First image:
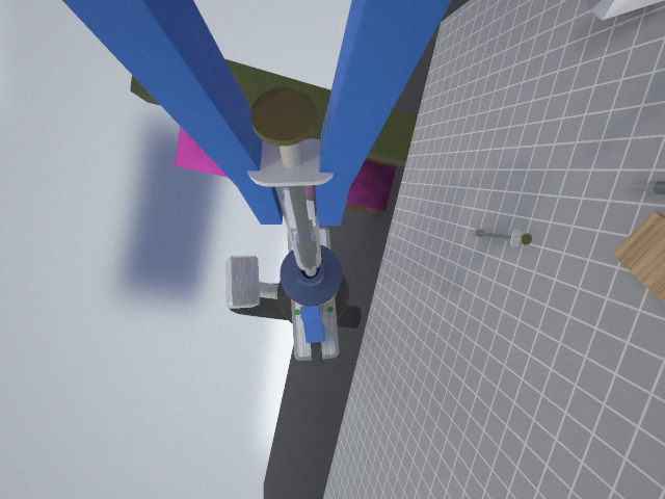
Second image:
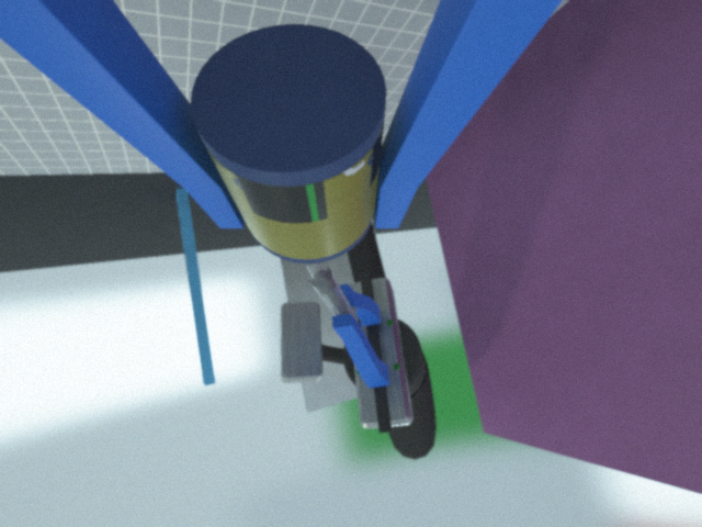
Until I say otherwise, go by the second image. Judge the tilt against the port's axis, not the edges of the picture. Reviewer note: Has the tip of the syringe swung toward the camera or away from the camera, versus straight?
The tip has swung 3° away from the camera.

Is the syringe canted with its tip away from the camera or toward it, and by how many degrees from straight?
Tip away from the camera, 3°

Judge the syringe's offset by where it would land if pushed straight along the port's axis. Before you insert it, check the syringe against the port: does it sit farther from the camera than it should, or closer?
Farther

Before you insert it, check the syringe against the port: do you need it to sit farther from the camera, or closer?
Closer

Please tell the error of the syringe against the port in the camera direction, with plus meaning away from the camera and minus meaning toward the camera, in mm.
+1.7 mm

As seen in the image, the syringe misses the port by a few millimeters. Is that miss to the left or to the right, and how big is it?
To the left, 3.9 mm

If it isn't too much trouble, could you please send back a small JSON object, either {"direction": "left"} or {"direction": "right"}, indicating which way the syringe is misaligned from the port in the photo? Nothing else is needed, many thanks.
{"direction": "left"}

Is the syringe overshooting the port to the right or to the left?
left

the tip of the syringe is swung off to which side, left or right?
left
